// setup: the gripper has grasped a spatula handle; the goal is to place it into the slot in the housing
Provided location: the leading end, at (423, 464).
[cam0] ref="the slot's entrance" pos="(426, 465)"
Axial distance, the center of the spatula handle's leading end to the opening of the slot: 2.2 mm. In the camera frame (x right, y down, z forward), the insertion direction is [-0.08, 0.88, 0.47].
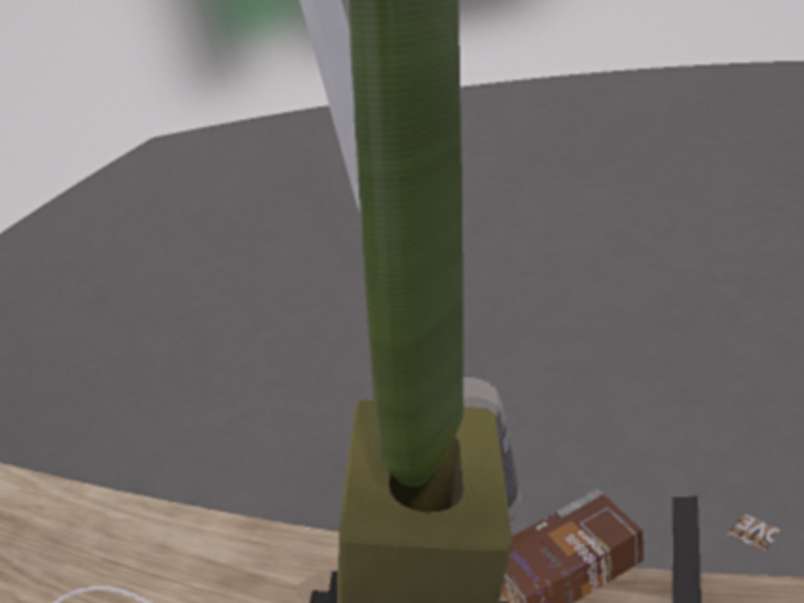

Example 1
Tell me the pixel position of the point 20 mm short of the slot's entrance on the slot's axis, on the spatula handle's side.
(443, 303)

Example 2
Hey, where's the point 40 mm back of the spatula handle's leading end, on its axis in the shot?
(409, 76)

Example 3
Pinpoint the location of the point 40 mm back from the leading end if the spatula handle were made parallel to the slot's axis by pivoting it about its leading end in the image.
(463, 78)

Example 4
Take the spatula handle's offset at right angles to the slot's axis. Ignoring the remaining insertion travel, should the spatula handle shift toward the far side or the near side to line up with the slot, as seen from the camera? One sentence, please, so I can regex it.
It should shift toward the far side.

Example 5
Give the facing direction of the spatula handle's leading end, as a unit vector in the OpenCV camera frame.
[0.03, 0.88, 0.47]

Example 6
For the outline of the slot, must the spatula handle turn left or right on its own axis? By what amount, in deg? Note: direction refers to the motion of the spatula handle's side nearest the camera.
right, 28°

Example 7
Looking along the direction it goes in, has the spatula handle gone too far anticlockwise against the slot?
No

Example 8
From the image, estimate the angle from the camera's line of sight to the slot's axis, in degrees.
51°

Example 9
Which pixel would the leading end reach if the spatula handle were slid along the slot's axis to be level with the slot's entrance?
(421, 479)

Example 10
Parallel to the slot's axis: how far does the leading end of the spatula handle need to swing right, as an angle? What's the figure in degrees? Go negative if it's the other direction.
-6

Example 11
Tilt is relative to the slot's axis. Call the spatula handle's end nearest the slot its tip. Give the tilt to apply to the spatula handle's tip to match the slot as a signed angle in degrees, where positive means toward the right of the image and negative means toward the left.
-6°

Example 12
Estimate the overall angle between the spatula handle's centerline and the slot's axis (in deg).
6°
